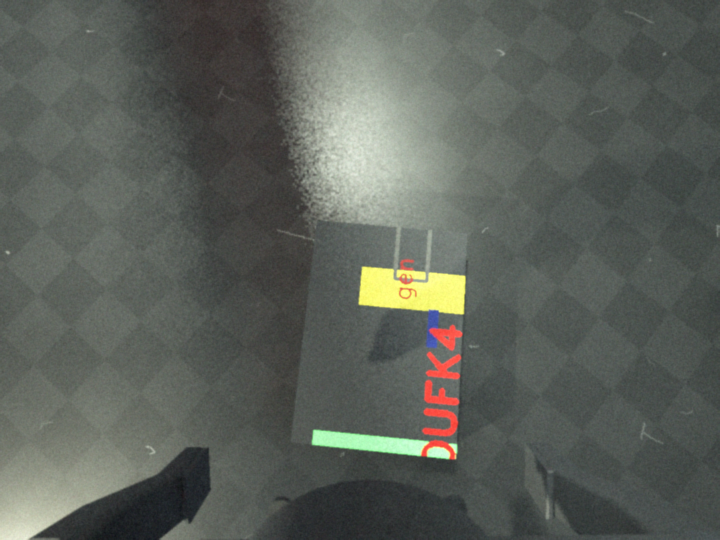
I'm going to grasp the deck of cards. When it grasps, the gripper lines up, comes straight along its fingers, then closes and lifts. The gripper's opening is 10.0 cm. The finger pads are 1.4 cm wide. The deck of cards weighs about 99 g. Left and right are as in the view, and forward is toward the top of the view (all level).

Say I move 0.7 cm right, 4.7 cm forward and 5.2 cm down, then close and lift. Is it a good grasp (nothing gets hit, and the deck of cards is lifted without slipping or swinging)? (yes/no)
yes

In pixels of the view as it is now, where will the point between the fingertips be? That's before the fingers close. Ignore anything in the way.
[380, 327]

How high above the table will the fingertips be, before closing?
0.7 cm
